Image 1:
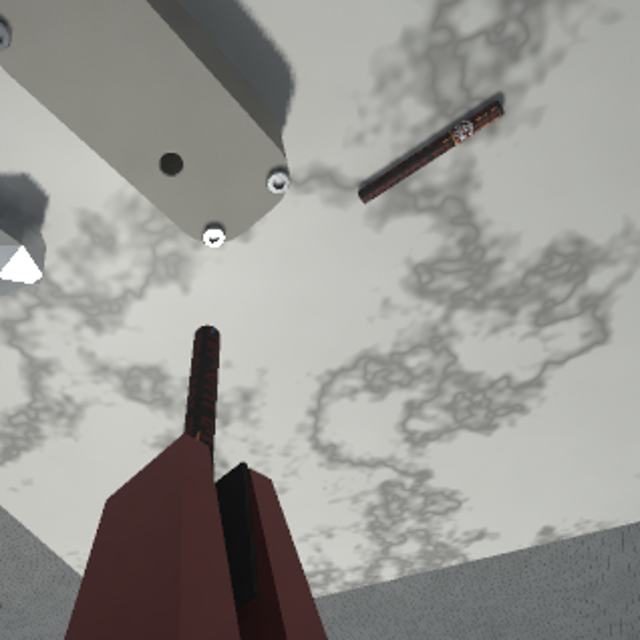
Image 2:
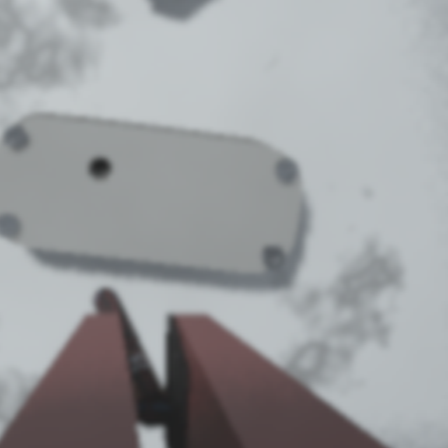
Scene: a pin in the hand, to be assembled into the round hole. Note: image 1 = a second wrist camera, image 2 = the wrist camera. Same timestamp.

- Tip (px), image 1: (207, 335)
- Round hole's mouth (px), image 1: (171, 164)
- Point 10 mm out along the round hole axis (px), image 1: (170, 184)
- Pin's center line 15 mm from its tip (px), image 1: (202, 390)
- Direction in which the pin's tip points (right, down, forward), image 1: [0.04, -0.67, 0.74]
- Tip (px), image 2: (105, 299)
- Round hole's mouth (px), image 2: (100, 169)
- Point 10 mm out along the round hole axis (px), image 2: (100, 174)
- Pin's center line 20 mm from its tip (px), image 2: (123, 341)
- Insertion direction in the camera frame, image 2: [0.00, -0.29, 0.96]
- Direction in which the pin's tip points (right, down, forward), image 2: [-0.11, -0.31, 0.94]
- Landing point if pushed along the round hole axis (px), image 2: (100, 213)
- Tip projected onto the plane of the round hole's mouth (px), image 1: (199, 130)
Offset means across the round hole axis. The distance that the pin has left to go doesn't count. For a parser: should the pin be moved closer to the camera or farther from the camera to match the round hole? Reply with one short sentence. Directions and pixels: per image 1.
It should be moved farther from the camera.
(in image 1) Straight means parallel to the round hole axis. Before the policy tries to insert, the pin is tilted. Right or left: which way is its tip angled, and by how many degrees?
Right, 4 degrees
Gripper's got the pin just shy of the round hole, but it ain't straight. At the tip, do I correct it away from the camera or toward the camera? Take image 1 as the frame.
Toward
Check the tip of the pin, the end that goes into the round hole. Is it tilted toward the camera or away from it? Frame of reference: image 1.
Away from it
